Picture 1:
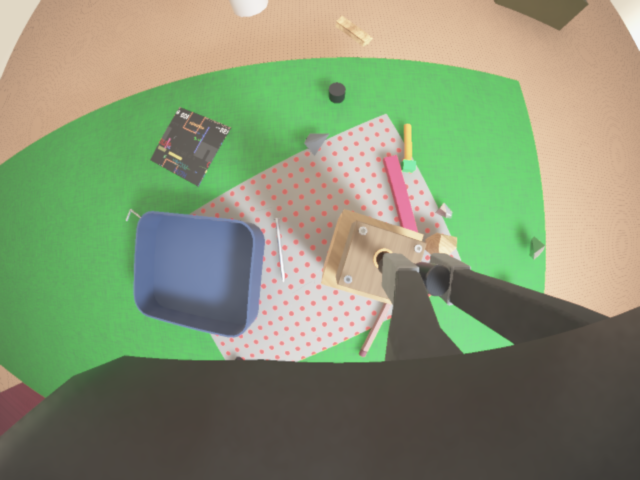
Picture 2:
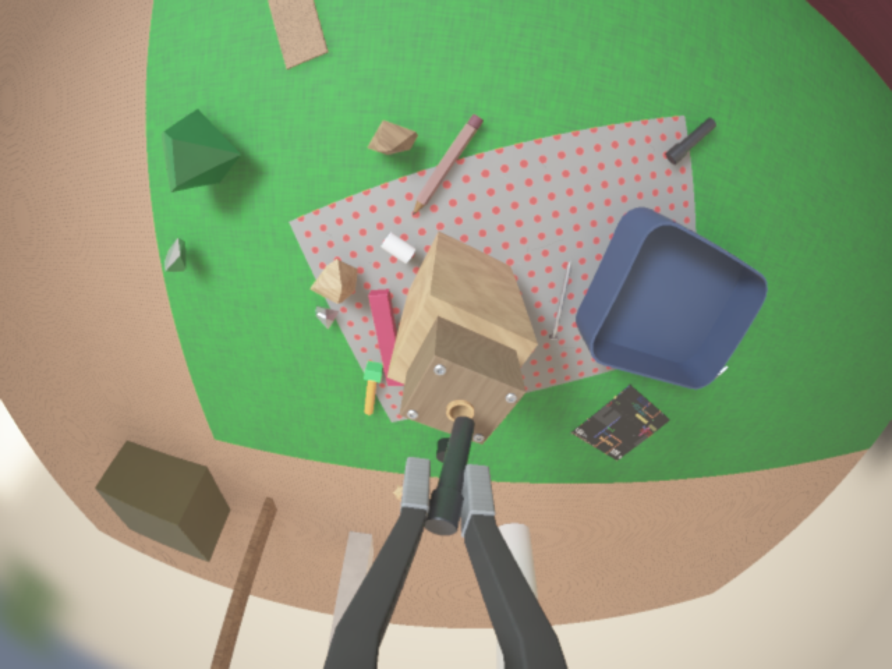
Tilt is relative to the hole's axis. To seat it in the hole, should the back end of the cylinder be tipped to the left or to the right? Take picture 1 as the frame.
left
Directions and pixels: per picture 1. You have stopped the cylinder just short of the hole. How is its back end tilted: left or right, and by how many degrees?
Right, 10°
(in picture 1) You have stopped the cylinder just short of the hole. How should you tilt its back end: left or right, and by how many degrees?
Left, 10°
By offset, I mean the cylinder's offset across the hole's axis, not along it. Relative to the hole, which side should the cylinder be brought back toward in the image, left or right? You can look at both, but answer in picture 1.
Right
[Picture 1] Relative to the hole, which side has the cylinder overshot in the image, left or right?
Left
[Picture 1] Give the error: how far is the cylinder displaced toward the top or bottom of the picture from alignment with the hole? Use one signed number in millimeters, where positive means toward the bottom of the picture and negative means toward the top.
+3 mm
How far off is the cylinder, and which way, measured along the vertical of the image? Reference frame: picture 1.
3 mm toward the bottom
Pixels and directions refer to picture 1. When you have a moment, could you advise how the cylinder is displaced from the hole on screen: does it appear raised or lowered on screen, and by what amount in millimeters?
Lowered, 3 mm
